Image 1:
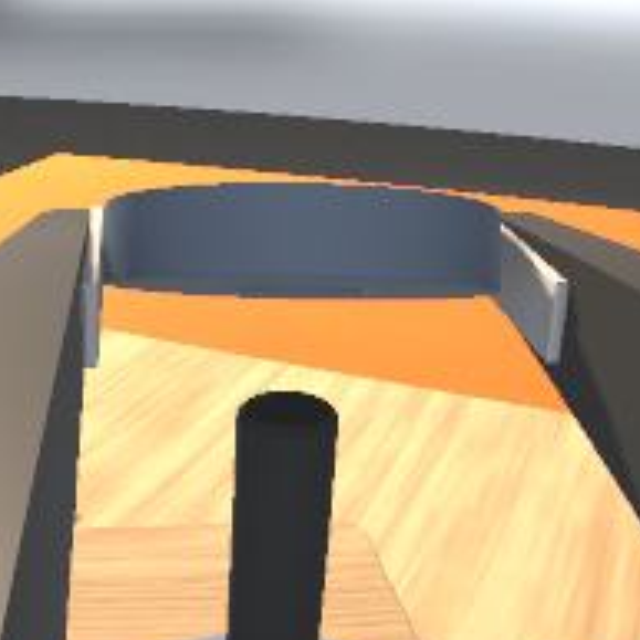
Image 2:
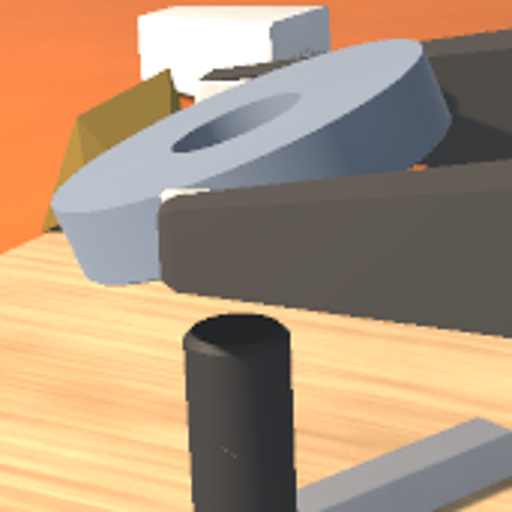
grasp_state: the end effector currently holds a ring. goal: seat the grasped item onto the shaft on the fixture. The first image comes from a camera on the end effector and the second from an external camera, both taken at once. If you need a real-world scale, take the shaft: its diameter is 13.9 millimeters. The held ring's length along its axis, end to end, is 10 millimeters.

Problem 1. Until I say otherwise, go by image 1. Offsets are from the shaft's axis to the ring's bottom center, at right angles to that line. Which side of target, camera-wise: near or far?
Near.
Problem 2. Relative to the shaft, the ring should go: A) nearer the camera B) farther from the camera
B
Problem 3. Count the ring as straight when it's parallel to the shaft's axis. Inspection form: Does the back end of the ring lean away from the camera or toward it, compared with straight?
The back end leans 21° away from the camera.
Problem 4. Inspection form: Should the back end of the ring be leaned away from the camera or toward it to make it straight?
The back end should be leaned 21° toward the camera.
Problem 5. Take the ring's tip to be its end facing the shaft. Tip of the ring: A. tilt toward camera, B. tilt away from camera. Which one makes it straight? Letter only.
B
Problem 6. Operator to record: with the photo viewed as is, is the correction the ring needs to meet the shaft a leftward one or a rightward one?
Leftward
